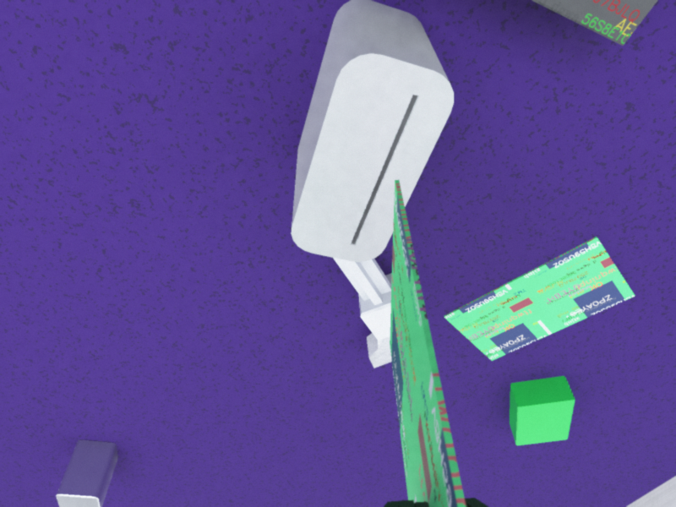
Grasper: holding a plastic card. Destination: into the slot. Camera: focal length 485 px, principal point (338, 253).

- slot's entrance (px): (380, 178)
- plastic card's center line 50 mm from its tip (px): (424, 482)
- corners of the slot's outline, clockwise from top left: (411, 98), (416, 99), (355, 242), (351, 242)
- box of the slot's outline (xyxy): [351, 98, 416, 242]
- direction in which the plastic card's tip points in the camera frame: [-0.02, -0.66, 0.75]
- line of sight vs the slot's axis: 33°
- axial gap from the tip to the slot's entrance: 40.2 mm
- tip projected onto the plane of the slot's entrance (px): (379, 182)
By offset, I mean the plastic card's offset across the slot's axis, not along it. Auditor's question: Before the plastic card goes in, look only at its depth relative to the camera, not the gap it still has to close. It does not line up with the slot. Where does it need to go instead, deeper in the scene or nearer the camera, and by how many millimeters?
Nearer the camera, 1.2 mm
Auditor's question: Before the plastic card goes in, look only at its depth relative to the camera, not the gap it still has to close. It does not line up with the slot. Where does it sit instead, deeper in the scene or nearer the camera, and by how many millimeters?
Deeper in the scene, 1.2 mm
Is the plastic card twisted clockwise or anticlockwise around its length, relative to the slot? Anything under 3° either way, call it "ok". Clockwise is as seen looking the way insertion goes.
anticlockwise
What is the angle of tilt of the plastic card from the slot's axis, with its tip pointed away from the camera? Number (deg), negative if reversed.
+1
